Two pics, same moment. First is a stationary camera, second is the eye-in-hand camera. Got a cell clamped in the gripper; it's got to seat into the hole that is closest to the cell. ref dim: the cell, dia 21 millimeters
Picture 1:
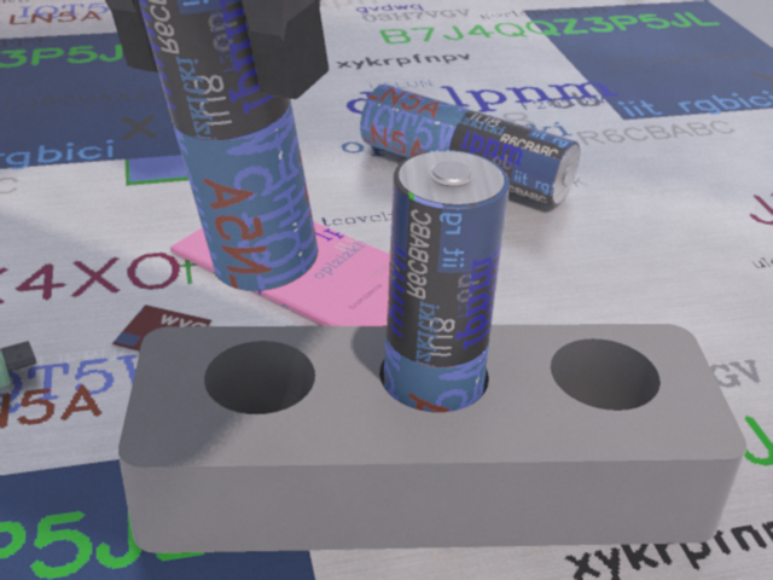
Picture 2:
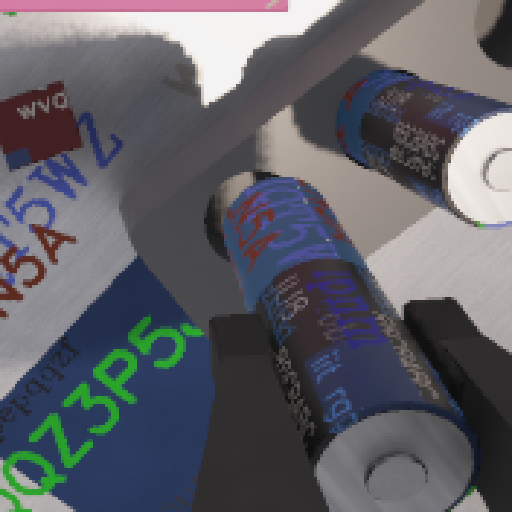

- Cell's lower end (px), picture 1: [266, 258]
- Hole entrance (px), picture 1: [260, 376]
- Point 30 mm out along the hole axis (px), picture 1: [253, 256]
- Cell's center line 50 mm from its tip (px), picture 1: [211, 21]
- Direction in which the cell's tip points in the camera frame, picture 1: [0.11, 0.76, 0.64]
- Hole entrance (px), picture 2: [253, 219]
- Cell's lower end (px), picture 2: [276, 225]
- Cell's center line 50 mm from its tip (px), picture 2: [346, 375]
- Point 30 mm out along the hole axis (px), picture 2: [293, 264]
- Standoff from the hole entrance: 25 mm
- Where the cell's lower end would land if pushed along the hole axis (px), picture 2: [244, 192]
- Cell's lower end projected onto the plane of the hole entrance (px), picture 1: [270, 355]

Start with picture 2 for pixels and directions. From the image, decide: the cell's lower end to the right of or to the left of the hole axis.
Left

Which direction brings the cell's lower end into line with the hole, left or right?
Right

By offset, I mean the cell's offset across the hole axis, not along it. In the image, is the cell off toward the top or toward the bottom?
Top

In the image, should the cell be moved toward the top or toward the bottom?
Bottom

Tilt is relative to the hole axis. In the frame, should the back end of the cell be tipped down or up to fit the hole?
up

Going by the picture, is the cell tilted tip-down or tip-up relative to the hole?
tip-up

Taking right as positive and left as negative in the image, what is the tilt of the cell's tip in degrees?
4°
